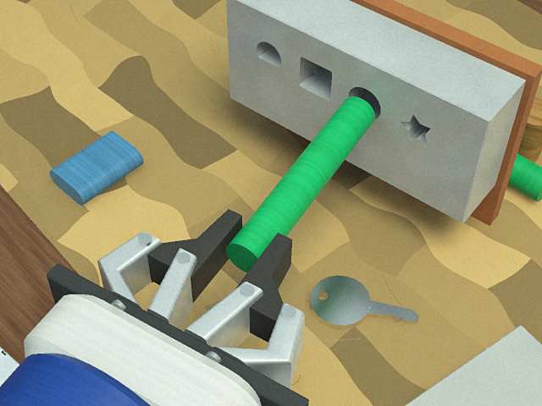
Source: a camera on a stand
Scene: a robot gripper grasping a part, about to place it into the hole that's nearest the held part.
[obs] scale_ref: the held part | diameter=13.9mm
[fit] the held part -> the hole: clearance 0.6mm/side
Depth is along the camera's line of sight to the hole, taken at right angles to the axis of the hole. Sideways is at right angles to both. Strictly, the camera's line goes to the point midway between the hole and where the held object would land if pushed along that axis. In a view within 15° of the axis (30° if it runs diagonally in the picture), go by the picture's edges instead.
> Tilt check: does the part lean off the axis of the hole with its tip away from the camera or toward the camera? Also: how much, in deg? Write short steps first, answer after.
Tip at (358,111)
50 mm back along its center line: (293,194)
If it were straight, that would be at (280,187)
The difference has a component of 4.0 px toward the camera
At about 1.51 px/mm, that's 4.0 / 1.51 = 2.6 mm
Its back end leans asin(2.6 / 50) = 3° that way, so its tip points away from the camera
Answer: Away, 3 deg
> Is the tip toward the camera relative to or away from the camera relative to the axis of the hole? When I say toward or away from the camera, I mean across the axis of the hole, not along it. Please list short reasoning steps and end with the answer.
Tip at (358,111), hole at (364,103)
Gap along the axis ≈ 2.6 mm
Pushed straight in, it lands at (362,107)
Its miss has a component of 4.1 px away from the camera
Scale that way ≈ 1.68 px/mm
Offset = 4.1 / 1.68 = 2.4 mm
Answer: Away
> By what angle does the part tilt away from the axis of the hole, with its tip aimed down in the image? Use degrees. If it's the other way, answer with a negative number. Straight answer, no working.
-6
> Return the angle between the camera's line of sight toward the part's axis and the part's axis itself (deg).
48 deg
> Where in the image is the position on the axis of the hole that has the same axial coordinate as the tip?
(360,107)
